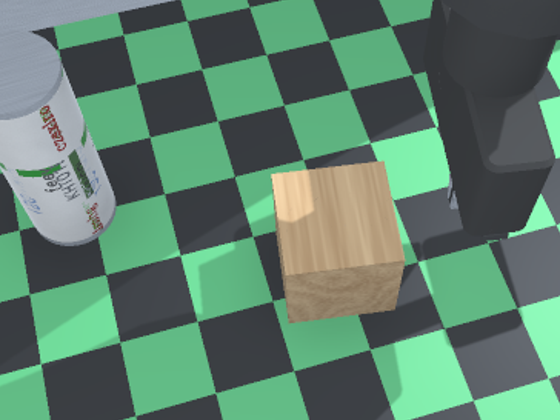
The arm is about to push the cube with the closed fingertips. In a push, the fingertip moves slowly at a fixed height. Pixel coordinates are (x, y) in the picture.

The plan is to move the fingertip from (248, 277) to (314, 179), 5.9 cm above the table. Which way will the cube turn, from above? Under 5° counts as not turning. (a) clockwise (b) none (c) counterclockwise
a
